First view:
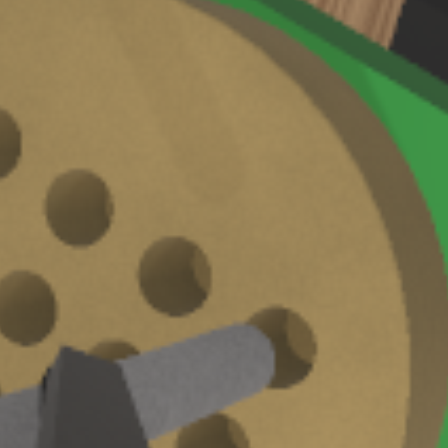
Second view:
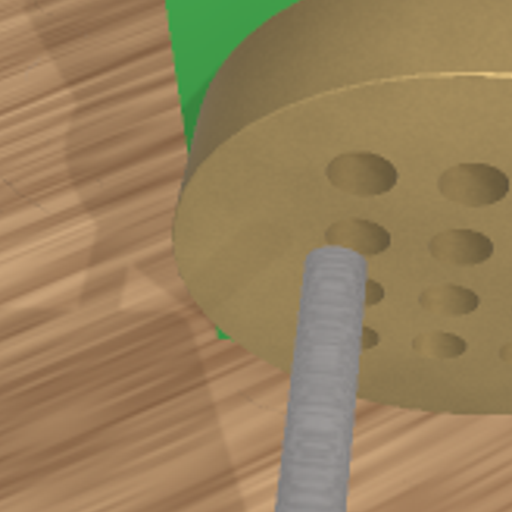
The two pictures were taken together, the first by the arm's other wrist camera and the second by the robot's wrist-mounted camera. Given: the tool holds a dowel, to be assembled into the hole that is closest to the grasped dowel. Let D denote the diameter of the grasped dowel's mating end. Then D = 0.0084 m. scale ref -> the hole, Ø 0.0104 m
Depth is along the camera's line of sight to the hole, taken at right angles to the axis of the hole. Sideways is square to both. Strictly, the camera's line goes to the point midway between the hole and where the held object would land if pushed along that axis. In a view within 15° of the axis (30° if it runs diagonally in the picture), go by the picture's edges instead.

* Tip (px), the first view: (241, 360)
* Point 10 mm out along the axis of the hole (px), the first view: (245, 361)
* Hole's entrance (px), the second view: (361, 174)
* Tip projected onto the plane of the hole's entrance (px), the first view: (291, 339)

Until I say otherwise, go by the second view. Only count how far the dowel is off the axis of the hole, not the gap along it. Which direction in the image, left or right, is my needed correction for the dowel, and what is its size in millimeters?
Right, 2.1 mm

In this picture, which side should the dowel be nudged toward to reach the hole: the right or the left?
It should be nudged toward the right.
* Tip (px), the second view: (336, 263)
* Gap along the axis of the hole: 16.1 mm
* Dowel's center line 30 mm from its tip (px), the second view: (314, 476)

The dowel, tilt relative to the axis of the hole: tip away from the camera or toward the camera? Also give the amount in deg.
Toward, 1.4 deg
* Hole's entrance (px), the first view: (276, 348)
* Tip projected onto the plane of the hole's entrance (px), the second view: (348, 168)
